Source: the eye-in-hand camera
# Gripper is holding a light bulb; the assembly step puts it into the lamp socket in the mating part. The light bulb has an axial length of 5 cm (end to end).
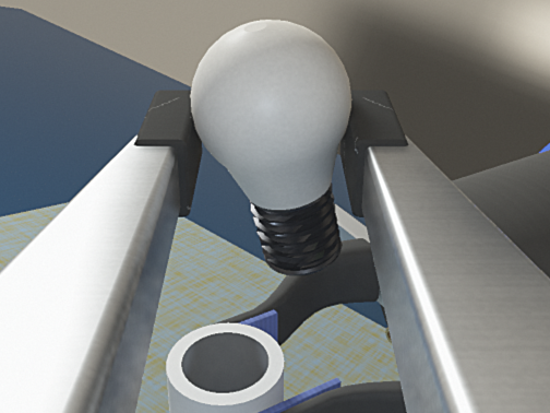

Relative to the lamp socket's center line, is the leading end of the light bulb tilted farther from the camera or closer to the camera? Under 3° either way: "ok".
Farther

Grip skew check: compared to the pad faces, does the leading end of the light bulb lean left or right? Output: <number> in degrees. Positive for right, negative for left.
11

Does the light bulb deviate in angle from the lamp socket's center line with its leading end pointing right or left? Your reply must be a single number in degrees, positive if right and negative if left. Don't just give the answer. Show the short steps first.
Leading end at x=303, y=251
50 mm back along its center line: x=255, y=29
If it were straight, that would be at x=308, y=17
The difference has a component of 52.8 px left
At about 5.59 px/mm, that's 52.8 / 5.59 = 9.4 mm
Its rear end leans asin(9.4 / 50) = 11° that way, so its leading end points right
So: 11

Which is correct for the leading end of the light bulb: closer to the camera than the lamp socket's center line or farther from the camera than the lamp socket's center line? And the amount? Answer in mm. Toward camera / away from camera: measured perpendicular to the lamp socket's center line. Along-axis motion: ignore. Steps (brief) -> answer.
Leading end at x=303, y=251, lamp socket at x=225, y=361
Gap along the axis ≈ 20.7 mm
Pushed straight in, it lands at x=301, y=330
Its miss has a component of 29.6 px farther from the camera
Scale that way ≈ 3.15 px/mm
Offset = 29.6 / 3.15 = 9.4 mm
So: Farther, 9.4 mm

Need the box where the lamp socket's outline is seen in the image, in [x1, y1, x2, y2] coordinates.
[181, 332, 268, 393]

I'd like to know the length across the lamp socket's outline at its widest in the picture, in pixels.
88 px

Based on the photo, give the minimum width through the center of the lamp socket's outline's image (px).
61 px

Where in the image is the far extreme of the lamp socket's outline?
x=227, y=332

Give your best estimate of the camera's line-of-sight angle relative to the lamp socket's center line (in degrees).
49°

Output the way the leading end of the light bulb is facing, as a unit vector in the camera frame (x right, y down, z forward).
[0.19, 0.86, 0.48]
